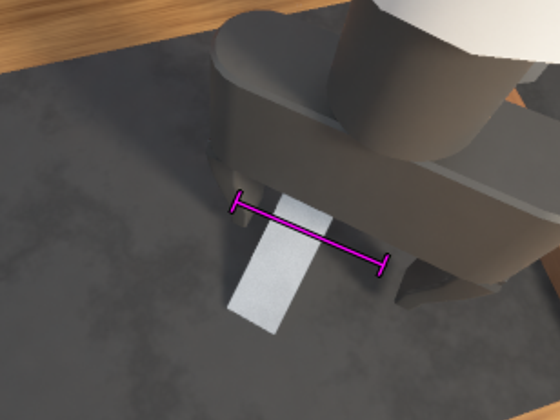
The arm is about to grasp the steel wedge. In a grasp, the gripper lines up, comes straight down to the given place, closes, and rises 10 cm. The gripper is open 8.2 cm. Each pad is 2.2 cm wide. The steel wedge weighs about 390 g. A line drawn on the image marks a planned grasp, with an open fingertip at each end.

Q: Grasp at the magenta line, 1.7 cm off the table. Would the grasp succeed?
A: Yes.
